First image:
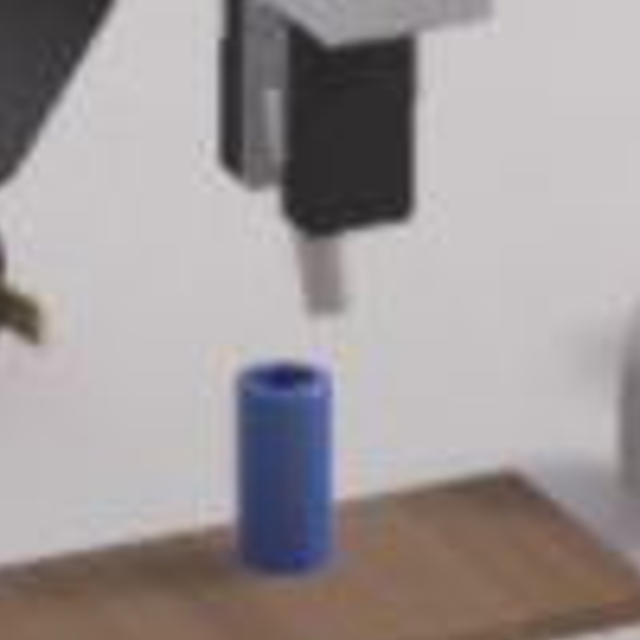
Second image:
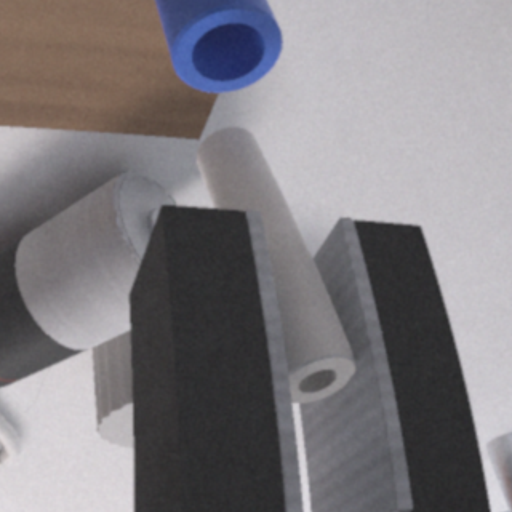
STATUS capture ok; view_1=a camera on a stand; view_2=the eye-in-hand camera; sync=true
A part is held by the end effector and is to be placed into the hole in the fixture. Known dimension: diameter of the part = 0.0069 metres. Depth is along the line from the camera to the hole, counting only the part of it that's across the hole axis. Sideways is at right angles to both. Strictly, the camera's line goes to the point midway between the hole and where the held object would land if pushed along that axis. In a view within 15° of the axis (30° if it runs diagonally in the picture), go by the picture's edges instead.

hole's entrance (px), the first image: (282, 377)
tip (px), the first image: (332, 306)
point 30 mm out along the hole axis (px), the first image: (279, 146)
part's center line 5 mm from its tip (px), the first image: (325, 269)
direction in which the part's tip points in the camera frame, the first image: [0.19, 0.86, 0.48]
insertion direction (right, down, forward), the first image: [0.02, 0.89, 0.45]
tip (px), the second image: (227, 153)
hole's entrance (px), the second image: (228, 53)
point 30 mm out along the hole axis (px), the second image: (303, 301)
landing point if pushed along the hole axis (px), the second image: (212, 99)
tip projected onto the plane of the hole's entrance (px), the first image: (332, 367)

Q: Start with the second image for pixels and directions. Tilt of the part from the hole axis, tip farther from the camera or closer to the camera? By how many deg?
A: farther, 8 deg

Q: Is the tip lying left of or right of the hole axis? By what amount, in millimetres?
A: left, 3 mm

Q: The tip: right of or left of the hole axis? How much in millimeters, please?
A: left, 3 mm

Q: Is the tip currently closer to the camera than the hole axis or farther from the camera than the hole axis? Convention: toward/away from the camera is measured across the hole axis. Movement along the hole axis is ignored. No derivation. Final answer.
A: farther

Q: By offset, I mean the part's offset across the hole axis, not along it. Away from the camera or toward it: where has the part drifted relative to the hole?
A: Away from it

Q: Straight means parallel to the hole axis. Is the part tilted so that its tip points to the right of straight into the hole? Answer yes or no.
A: no
